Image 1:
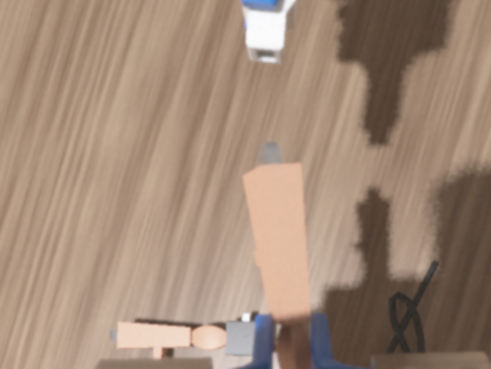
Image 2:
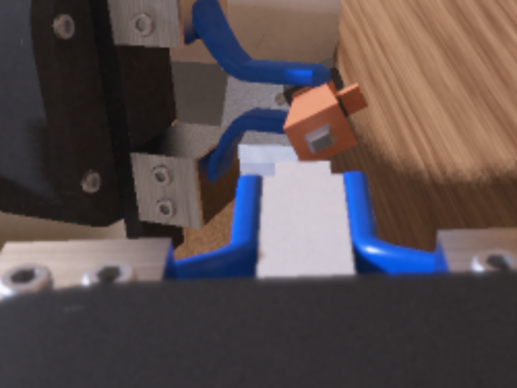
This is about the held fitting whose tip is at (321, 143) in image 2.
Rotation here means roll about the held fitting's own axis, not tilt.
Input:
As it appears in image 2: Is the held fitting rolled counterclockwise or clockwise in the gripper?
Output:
Counterclockwise
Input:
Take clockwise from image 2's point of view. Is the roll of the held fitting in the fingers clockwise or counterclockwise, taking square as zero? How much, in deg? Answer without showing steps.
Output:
24.0° counterclockwise
